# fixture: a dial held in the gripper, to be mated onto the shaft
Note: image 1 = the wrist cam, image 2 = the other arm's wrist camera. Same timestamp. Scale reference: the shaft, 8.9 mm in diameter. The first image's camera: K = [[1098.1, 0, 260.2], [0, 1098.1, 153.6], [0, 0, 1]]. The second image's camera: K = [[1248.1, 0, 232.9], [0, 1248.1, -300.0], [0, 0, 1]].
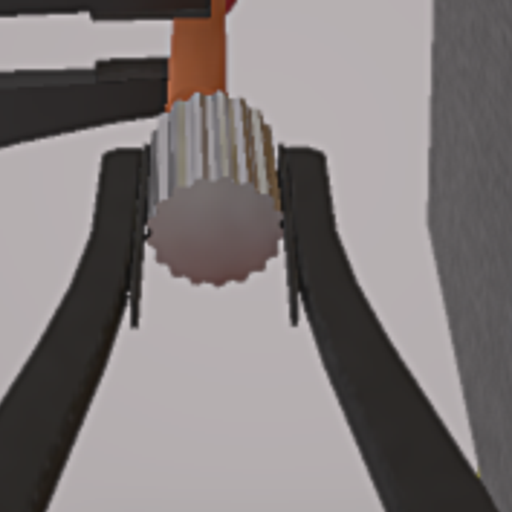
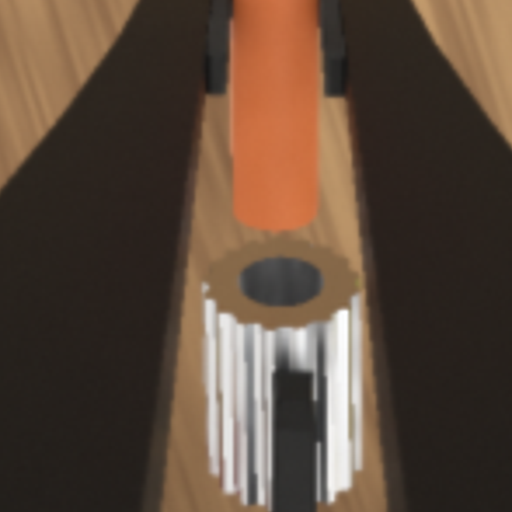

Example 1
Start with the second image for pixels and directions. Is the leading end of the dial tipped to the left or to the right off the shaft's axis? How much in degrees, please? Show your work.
Leading end at [281, 281]
10 mm back along its center line: [282, 367]
If it were straight, that would be at [280, 368]
The difference has a component of 2.0 px to the right
At about 9.25 px/mm, that's 2.0 / 9.25 = 0.2 mm
Its back end leans asin(0.2 / 10) = 1° that way, so its leading end points to the left
Answer: Left, 1°
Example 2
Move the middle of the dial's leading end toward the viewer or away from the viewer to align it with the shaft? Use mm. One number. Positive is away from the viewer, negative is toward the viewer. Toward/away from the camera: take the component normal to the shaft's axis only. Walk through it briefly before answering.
The second image: leading end at [281, 281], shaft at [275, 208]
The first image: leading end at [211, 144], shaft at [197, 112]
Let g be the gap along the axis, d the offset away from the second image's camera, and s the offset to the right in the second image
s ≈ 0.7 mm
In the second image it looks 7.2 mm out along the axis: 0.88 g - 0.47 d = 7.2
In the first image it looks 2.1 mm across the axis (right is positive): 1.0 d - 0.03 s = 2.1
Solving: g = 9.3 mm, d = 2.1 mm
Answer: -2.1
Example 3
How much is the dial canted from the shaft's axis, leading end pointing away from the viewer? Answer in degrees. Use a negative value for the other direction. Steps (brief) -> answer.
Leading end at [281, 281]
10 mm back along its center line: [282, 367]
If it were straight, that would be at [280, 368]
The difference has a component of 1.4 px away from the viewer
At about 5.86 px/mm, that's 1.4 / 5.86 = 0.2 mm
Its back end leans asin(0.2 / 10) = 1° that way, so its leading end points toward the viewer
Answer: -1
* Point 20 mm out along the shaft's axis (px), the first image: [195, 195]
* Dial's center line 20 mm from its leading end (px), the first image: [215, 233]
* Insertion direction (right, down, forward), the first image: [-0.04, -0.57, 0.82]
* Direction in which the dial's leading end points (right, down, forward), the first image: [-0.06, -0.55, 0.83]
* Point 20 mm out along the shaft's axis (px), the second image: [274, 387]
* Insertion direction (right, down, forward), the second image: [0.00, -0.99, -0.10]
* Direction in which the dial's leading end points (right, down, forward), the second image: [-0.02, -0.99, -0.13]
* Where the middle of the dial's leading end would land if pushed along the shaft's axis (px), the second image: [281, 198]
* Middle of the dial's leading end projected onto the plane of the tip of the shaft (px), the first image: [211, 109]
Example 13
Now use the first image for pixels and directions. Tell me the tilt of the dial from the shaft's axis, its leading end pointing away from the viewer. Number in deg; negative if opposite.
1
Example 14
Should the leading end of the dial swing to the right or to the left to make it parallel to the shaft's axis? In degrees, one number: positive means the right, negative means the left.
1
